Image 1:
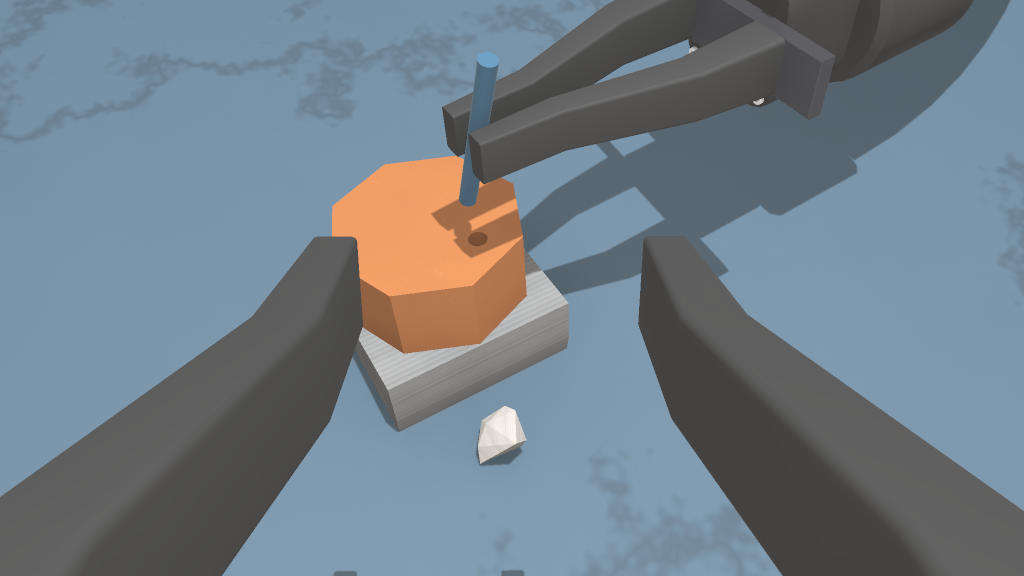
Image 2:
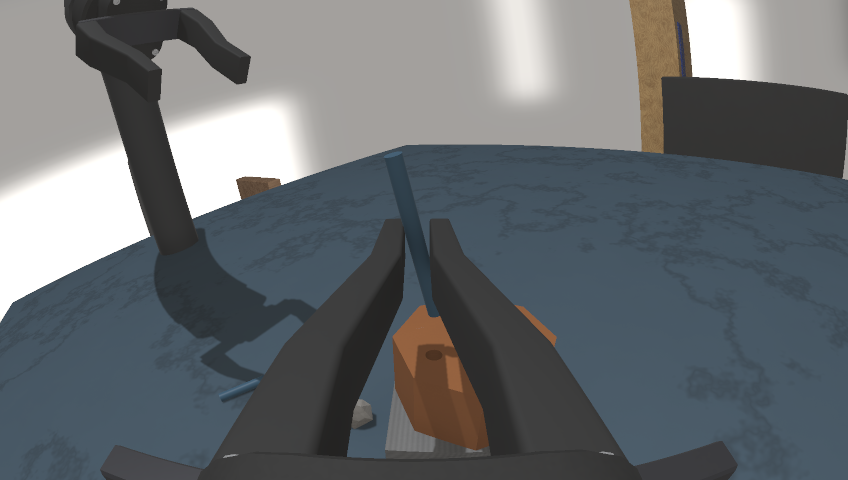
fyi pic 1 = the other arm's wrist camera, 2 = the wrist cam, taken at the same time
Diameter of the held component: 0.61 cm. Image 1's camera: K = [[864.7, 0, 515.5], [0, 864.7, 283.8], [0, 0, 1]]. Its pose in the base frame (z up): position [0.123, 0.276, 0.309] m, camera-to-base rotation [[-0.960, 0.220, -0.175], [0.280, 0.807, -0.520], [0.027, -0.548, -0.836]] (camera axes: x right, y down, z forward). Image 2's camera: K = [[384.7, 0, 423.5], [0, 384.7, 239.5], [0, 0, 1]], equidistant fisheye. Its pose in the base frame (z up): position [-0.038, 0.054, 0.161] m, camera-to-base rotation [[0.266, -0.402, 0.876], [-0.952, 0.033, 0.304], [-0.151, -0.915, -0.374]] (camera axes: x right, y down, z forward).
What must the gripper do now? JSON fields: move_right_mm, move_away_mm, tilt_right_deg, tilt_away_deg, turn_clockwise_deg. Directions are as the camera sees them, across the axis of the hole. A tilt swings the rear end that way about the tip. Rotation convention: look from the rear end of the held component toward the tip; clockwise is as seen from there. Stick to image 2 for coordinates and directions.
{"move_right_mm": -0.3, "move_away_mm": -1.8, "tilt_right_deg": 13, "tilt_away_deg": 5, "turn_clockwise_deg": 0}
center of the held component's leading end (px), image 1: x=467, y=199
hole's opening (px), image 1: x=477, y=239
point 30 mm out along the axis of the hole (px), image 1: x=470, y=176
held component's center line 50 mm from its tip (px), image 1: x=483, y=94
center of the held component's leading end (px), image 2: x=435, y=312
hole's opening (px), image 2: x=433, y=355
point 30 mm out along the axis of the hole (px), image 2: x=435, y=292
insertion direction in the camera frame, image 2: [0.00, 0.92, 0.38]
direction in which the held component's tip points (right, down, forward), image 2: [0.23, 0.87, 0.44]
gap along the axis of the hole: 20.1 mm
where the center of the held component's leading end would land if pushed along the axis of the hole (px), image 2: x=434, y=352
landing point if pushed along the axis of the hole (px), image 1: x=473, y=240
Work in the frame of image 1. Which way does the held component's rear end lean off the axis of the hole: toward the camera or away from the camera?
toward
